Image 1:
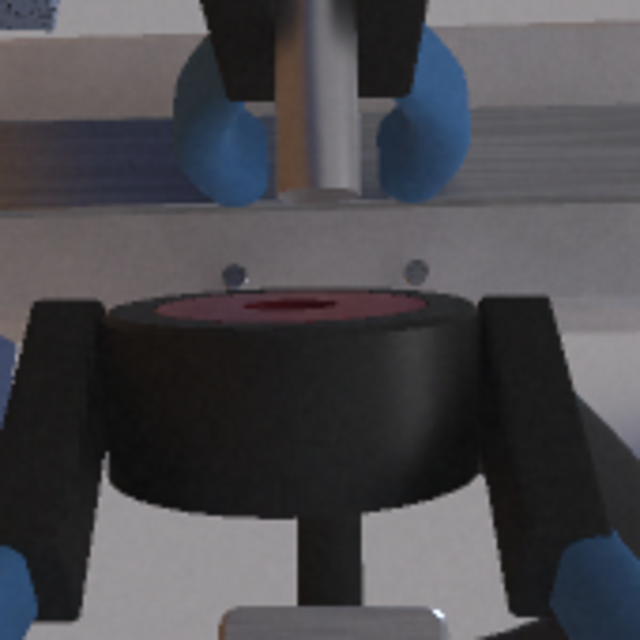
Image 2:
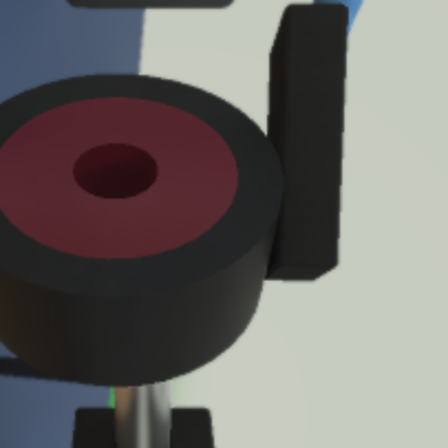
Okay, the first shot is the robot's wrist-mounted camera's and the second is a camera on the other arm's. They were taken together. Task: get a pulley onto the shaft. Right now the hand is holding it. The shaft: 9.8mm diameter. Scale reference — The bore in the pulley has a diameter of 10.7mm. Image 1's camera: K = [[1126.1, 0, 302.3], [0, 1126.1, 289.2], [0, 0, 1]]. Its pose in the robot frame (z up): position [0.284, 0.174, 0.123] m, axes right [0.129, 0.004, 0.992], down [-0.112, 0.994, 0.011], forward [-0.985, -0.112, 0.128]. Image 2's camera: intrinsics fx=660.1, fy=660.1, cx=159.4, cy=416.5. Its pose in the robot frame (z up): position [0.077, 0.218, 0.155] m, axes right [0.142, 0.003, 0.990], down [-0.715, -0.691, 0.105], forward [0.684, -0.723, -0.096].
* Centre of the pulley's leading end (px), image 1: (290, 304)
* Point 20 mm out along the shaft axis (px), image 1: (321, 366)
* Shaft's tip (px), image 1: (318, 195)
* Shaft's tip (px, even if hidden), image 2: (142, 355)
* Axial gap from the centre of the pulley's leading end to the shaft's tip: 0.0131 m
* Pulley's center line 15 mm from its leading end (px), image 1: (293, 435)
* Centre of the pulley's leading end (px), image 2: (120, 273)

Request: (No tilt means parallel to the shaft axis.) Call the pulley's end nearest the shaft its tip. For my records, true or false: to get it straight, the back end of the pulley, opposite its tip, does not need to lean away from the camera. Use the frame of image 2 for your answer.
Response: False

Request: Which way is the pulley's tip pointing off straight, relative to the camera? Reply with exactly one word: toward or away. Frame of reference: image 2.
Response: away
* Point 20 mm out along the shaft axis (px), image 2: (142, 245)
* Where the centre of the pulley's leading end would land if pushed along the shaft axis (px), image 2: (122, 341)
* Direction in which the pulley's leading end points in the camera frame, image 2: [-0.02, 0.53, 0.85]

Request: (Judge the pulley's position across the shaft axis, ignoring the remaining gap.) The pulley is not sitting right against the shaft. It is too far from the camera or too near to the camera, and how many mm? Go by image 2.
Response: Too far from the camera, by 3.5 mm.

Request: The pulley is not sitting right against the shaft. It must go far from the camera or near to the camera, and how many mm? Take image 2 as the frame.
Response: Near to the camera, by 3.5 mm.
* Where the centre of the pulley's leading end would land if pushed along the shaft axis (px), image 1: (288, 190)

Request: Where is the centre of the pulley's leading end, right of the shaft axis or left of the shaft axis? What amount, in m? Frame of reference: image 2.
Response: Left, 0.0033 m

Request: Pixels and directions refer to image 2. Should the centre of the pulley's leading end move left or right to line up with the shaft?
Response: Right
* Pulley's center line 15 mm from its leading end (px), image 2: (116, 191)
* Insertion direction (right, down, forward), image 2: [-0.02, 0.69, 0.72]

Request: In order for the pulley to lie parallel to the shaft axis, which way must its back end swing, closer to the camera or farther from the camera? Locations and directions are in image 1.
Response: Closer

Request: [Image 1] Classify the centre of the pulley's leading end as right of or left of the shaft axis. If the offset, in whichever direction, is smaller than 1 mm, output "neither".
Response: Left

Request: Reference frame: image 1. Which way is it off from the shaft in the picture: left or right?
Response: Left
